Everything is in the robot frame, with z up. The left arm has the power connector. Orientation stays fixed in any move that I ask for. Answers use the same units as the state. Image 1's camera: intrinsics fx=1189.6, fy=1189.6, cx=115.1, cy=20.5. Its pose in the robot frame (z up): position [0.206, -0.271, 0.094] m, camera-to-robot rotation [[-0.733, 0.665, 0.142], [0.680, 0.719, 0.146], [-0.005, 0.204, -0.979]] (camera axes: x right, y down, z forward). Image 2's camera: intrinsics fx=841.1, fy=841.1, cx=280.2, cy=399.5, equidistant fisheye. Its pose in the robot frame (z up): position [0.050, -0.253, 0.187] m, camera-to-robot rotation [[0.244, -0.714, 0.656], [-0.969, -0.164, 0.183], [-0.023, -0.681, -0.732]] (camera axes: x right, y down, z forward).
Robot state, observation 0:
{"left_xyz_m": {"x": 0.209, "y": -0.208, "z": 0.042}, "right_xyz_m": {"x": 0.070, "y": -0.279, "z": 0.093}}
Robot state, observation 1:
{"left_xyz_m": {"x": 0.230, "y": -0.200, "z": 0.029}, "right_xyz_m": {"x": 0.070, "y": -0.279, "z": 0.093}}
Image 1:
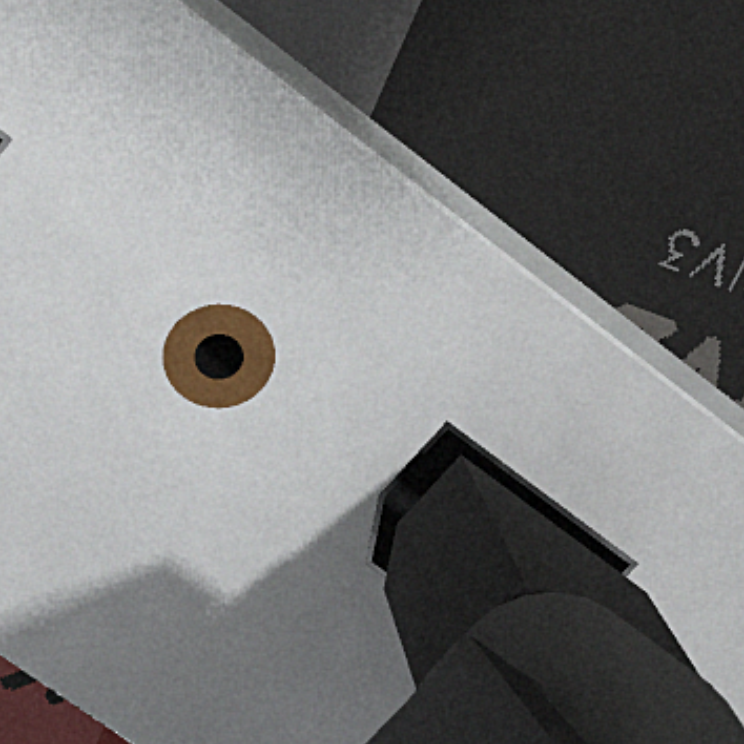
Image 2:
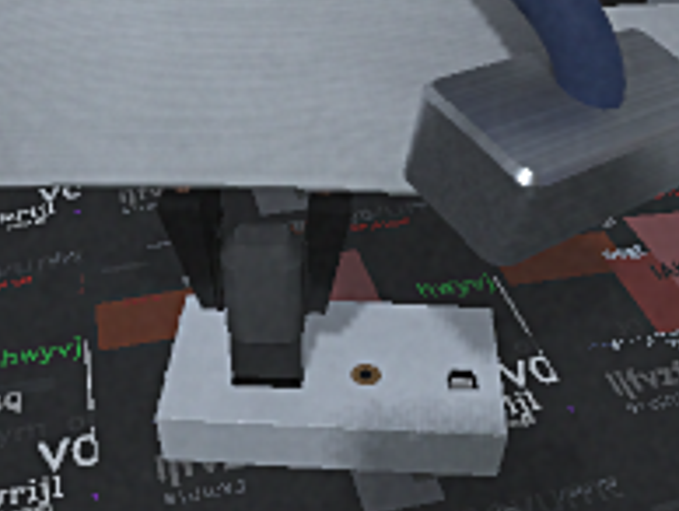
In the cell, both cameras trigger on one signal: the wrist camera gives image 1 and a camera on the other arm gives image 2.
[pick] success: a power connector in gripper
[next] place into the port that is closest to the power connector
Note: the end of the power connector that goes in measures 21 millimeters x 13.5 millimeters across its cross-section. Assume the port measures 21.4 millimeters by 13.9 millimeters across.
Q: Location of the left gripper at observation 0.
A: {"x": 0.209, "y": -0.208, "z": 0.042}

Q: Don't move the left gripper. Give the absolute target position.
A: {"x": 0.230, "y": -0.200, "z": 0.029}
